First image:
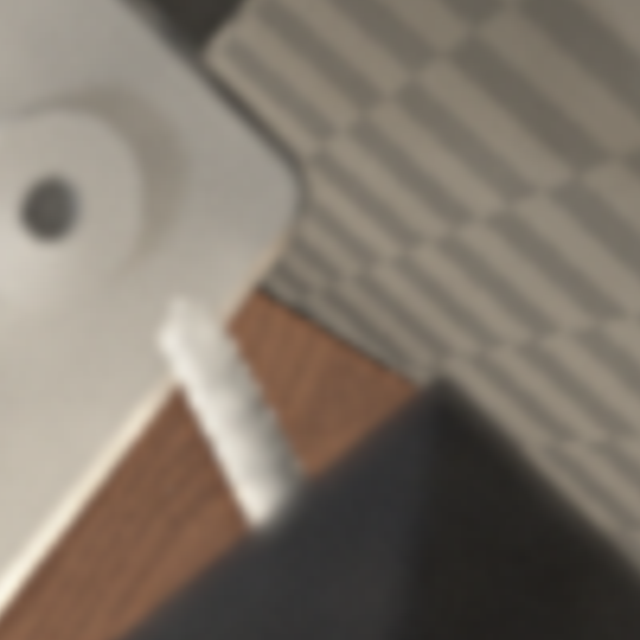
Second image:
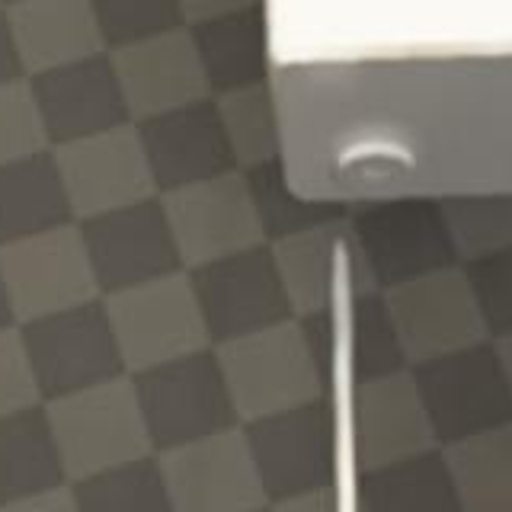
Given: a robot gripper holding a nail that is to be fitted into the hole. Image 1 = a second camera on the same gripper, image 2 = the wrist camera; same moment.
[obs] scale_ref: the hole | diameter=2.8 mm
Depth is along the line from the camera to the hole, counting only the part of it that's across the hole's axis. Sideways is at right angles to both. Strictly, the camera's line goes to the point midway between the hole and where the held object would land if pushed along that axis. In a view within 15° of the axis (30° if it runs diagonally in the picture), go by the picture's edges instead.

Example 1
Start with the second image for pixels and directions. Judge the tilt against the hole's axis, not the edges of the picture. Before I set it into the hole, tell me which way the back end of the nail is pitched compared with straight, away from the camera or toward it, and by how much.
Toward the camera by 11°
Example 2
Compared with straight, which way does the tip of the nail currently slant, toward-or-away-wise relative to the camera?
Away from the camera
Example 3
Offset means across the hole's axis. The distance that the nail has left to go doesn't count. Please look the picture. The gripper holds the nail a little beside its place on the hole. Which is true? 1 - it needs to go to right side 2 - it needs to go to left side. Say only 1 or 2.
1
